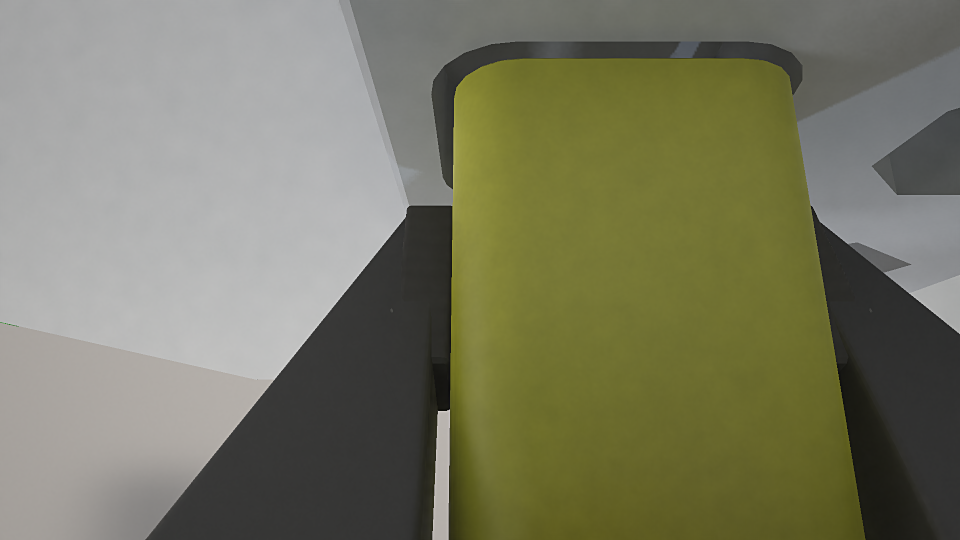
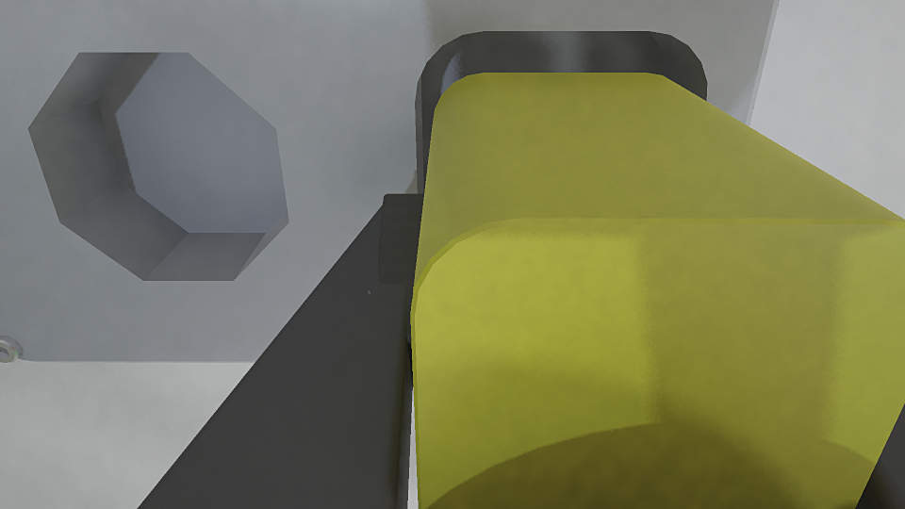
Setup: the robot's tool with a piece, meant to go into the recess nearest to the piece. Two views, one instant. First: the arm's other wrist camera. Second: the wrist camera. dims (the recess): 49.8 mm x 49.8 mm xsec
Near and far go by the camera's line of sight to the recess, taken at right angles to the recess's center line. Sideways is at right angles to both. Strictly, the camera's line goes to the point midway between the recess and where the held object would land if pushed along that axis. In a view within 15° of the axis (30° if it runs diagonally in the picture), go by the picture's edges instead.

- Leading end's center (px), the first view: (599, 144)
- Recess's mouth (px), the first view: (595, 141)
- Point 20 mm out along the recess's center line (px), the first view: (602, 262)
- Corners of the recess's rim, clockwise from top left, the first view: (423, 41), (840, 41), (698, 201), (446, 201)
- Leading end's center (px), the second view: (554, 196)
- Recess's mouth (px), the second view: (554, 177)
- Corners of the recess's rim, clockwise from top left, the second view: (412, 31), (720, 31), (668, 295), (420, 295)
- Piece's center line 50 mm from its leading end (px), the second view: (628, 376)
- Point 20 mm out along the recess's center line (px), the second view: (575, 222)
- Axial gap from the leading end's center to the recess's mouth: 0.002 m
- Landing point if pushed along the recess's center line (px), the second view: (552, 192)
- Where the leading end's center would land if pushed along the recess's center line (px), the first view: (599, 132)

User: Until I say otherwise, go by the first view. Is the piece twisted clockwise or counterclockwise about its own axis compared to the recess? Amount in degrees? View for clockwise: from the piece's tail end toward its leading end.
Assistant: 0°

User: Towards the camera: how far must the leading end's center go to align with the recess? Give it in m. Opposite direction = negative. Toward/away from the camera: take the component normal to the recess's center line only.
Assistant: -0.003

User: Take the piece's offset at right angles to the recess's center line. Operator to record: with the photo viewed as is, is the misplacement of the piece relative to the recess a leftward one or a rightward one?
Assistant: Rightward

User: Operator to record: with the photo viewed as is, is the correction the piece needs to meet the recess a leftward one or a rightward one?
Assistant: Leftward
